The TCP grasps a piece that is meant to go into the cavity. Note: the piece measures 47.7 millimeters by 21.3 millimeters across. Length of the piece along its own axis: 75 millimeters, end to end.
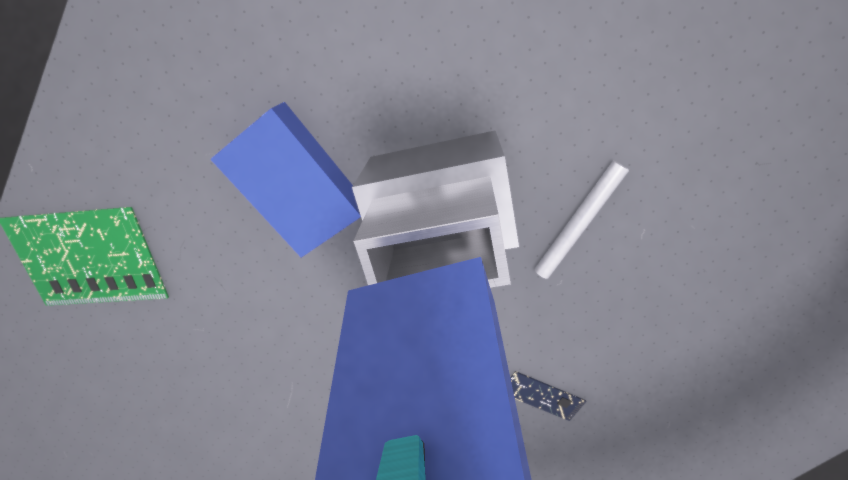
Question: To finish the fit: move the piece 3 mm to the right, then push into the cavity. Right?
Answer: No. Swing the piece's back end 5.3° to the left and 9.1° nearer to the camera, pivoting on its tip. Turn it 4.2° clockwise, as seen from its back end. Then make that move, and push it straight in.
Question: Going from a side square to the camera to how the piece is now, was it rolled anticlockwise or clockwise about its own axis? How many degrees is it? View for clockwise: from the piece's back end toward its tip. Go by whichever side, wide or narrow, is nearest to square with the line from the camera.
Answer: 16.6° anticlockwise
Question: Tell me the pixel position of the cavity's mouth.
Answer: (432, 263)
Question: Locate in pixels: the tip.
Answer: (422, 295)
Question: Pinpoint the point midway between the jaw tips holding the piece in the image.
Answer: (421, 468)
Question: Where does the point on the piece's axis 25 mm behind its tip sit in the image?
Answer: (423, 350)
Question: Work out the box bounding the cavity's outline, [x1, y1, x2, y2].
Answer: [366, 227, 498, 297]
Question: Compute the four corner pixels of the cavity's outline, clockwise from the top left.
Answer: (366, 249), (489, 227), (498, 277), (381, 297)
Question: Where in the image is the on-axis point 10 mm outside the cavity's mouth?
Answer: (431, 276)
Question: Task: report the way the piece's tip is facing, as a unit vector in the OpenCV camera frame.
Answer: [-0.02, -0.58, 0.81]
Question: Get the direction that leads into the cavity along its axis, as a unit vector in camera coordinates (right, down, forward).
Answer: [0.06, -0.44, 0.90]
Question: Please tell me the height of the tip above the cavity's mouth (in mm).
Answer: 24
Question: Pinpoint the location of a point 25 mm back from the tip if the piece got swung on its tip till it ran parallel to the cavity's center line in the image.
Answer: (416, 340)
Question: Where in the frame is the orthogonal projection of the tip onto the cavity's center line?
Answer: (430, 296)
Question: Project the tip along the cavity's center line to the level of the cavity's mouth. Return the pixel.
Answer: (426, 263)
